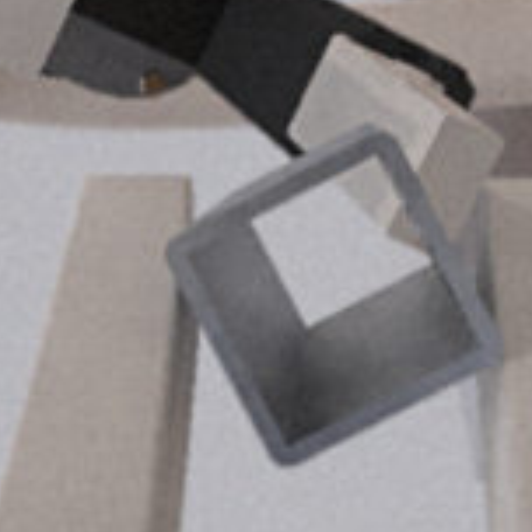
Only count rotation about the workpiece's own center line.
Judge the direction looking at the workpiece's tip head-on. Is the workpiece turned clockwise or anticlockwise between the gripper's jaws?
Clockwise
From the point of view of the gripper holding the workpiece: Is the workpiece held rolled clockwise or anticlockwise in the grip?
Anticlockwise
